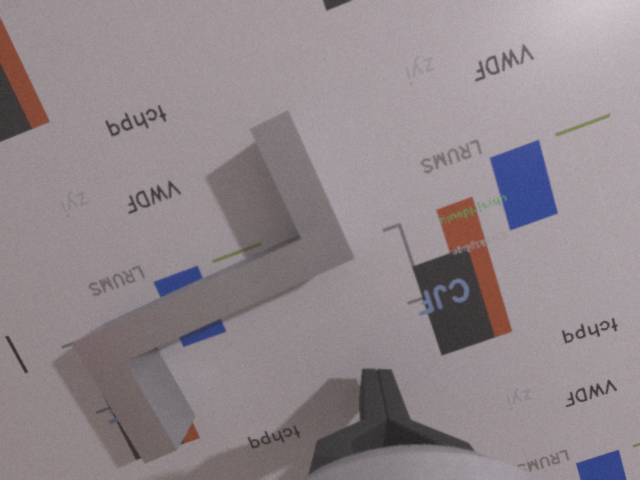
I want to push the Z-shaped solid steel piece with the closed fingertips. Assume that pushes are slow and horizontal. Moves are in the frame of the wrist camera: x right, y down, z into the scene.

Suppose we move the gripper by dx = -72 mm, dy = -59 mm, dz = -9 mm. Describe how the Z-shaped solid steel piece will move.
It slides, and turns counterclockwise by about 30° (seen from above).
